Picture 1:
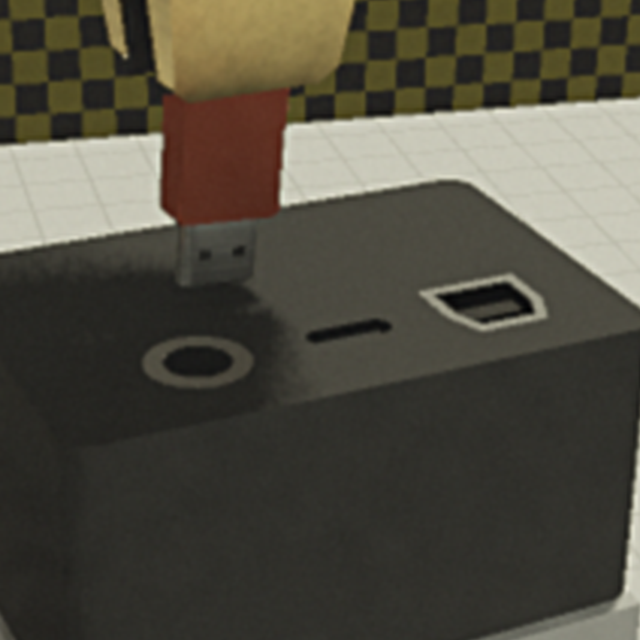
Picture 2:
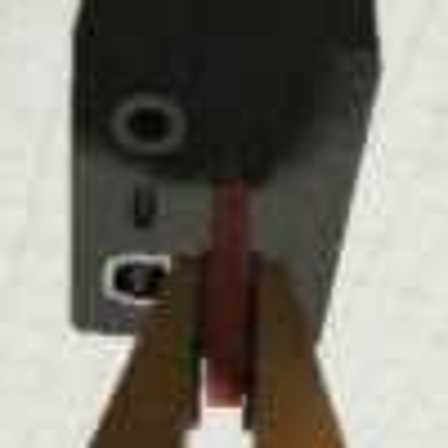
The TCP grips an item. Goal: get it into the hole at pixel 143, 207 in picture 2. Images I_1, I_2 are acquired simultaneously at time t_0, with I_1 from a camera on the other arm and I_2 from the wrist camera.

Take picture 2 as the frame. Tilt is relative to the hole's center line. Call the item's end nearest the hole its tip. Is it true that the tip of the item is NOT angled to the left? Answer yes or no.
no

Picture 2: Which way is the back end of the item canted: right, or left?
It's canted right.

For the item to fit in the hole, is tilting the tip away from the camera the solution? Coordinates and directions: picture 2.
Yes

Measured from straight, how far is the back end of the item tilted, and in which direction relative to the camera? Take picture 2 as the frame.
5°, away from the camera

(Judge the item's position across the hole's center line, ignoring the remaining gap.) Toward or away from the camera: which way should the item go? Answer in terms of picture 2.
Away from the camera

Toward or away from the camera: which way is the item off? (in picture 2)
Toward the camera

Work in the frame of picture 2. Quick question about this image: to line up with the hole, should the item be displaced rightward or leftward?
It should be displaced leftward.

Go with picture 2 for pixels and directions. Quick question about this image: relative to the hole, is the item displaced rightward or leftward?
It's displaced rightward.

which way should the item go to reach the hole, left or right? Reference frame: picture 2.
left
